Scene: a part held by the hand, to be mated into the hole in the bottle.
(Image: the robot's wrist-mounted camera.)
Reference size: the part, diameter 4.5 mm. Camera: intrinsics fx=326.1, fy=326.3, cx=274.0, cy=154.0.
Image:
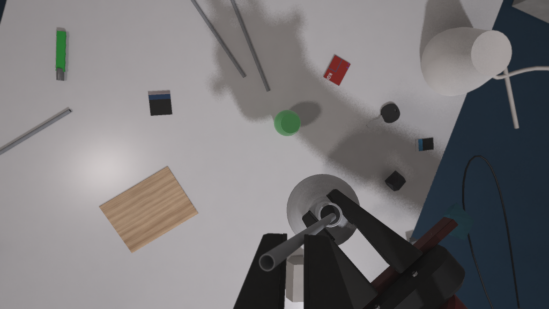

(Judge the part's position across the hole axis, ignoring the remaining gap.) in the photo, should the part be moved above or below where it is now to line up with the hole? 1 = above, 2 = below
1

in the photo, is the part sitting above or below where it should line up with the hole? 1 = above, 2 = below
2

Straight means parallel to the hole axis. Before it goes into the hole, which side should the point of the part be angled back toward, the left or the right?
It should be angled back toward the left.

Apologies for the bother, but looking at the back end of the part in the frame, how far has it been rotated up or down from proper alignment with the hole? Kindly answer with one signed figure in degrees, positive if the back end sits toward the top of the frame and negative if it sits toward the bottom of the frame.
-2°

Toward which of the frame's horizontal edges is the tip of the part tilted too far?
Toward the top edge

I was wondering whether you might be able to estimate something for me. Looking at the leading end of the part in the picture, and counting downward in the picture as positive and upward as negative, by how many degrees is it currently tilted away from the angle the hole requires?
-2°

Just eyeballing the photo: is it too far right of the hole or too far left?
It's too far right.
